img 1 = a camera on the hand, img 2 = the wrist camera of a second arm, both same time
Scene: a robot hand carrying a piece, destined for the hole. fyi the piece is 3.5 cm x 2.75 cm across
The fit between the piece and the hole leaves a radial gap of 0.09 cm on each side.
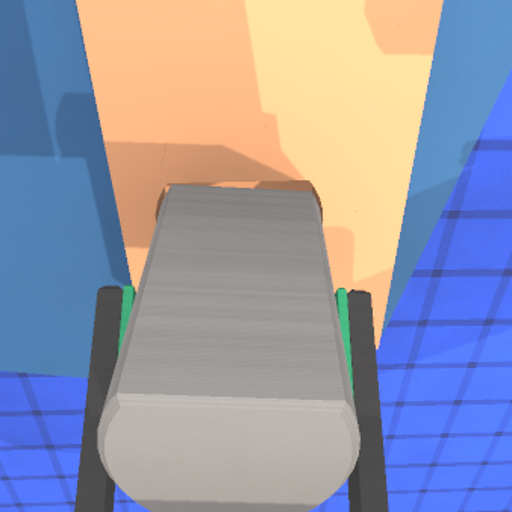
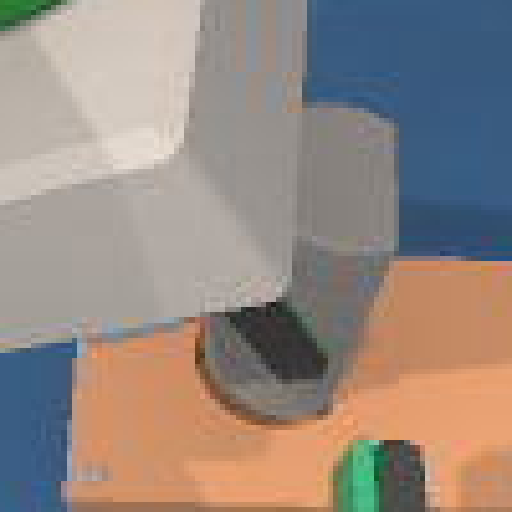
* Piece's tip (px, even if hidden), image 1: [240, 226]
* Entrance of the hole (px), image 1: [239, 222]
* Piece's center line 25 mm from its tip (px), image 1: [237, 295]
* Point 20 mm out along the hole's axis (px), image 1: [241, 285]
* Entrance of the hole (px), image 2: [278, 352]
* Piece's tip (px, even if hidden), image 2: [281, 348]
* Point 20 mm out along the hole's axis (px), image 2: [284, 303]
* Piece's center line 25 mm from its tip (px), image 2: [305, 283]
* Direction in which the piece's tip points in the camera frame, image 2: [-0.11, 0.52, 0.85]
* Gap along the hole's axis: 1.9 mm
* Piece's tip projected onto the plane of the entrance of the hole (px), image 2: [280, 353]
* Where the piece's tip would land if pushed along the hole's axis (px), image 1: [240, 221]
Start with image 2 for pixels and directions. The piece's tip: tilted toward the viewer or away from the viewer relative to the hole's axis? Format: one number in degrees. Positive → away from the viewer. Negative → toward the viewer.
-3
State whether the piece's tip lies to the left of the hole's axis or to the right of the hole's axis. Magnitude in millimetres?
0.5 mm right
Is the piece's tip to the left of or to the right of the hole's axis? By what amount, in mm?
0.5 mm right
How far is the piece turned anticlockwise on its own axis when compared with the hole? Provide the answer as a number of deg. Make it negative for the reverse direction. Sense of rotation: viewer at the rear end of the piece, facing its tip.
-4
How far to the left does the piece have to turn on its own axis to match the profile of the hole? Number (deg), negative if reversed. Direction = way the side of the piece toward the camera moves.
-4
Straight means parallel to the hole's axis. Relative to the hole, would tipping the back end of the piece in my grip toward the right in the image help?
No
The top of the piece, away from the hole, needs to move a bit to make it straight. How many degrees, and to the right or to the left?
8° to the left
